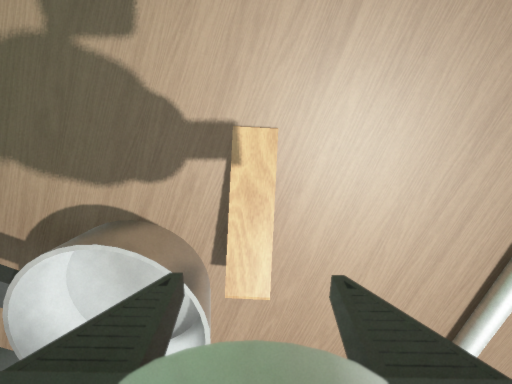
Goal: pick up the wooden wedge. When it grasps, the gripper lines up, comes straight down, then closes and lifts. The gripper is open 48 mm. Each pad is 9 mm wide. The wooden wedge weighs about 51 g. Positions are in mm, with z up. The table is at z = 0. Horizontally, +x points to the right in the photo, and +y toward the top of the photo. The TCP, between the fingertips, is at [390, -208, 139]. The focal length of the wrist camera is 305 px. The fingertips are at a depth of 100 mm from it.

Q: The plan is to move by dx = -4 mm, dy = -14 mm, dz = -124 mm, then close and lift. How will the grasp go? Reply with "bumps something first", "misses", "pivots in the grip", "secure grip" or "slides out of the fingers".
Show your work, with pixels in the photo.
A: Open fingertips: [219, 196] and [286, 197]
Their height above the table: 15 mm
Way in: clear.
The fingers overlap it by 5 mm from their tips.
Width at the pads: 32 mm
Once gripped, the pads press on it head-on.
Weight: about 51 g
Center of mass: [250, 230], 27 mm horizontally from the middle of where it's gripped
The pads can hold that.
Answer: secure grip

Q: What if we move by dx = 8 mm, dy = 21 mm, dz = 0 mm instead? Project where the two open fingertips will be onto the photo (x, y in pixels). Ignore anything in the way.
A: [203, 226] and [360, 228]
